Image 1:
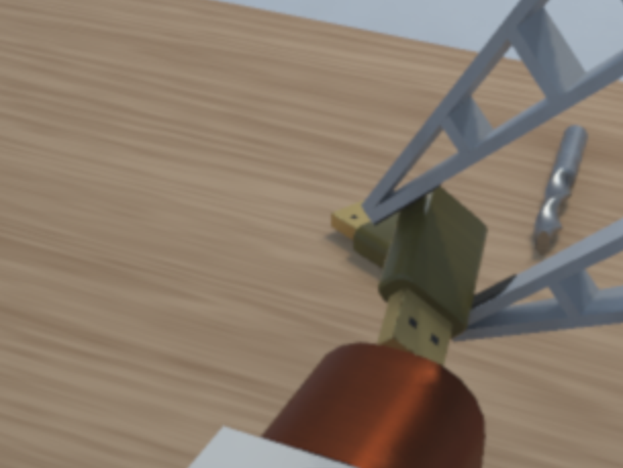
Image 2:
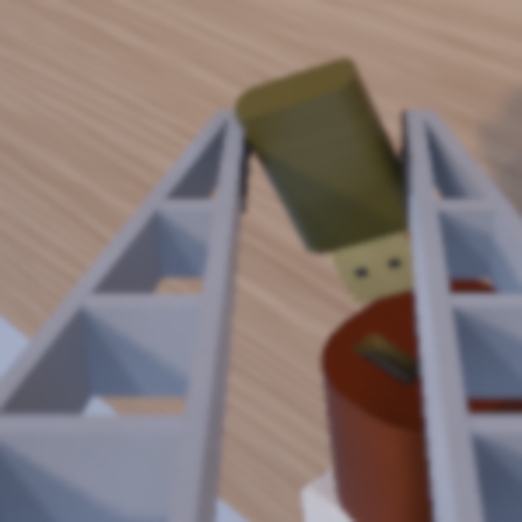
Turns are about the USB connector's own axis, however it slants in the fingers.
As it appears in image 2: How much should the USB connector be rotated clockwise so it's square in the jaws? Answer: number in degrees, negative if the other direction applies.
-3
